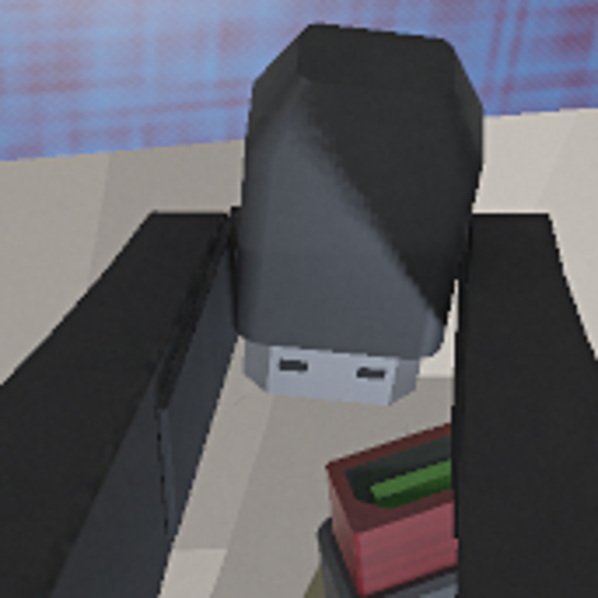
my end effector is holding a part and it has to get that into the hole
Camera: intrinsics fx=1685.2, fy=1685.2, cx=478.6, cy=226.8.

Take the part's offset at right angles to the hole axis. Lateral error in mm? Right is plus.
-8 mm

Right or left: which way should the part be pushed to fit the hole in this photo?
It should be pushed to the right.

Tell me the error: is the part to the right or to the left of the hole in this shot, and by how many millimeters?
To the left, 8 millimeters

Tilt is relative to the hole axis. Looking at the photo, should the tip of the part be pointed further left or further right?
It should be pointed further right.

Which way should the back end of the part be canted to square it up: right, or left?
It should be canted left.

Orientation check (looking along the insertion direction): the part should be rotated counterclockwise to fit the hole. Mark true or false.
True

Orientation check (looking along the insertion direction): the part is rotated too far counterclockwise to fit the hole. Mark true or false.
False

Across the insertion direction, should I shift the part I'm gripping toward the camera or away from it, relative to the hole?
I should shift it toward the camera.
